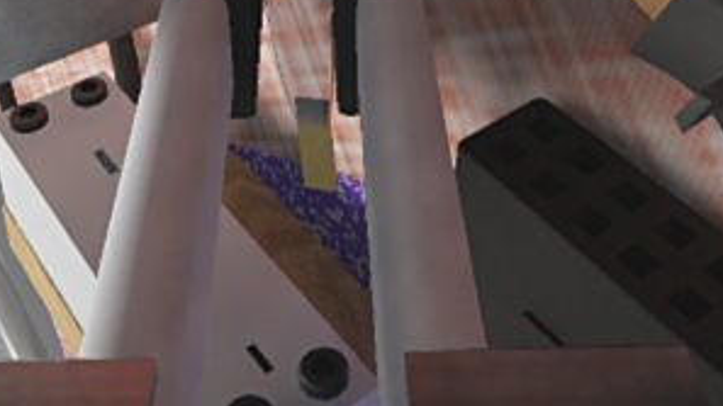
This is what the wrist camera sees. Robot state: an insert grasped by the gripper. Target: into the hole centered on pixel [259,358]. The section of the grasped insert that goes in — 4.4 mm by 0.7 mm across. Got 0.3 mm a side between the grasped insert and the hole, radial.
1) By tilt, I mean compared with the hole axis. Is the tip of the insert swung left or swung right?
It's swung right.
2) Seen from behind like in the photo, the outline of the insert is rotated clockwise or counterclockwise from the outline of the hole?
counterclockwise
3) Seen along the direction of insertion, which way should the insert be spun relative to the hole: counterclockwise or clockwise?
It should be spun clockwise.
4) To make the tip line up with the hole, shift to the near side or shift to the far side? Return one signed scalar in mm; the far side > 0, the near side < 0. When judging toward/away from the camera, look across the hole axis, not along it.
-5.7
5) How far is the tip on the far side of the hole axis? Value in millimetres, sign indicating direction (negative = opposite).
5.7
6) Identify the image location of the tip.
(321, 187)
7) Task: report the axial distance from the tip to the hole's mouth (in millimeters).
24.2
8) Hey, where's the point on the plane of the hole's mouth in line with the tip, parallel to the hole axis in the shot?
(324, 318)
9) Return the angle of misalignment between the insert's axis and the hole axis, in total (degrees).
4
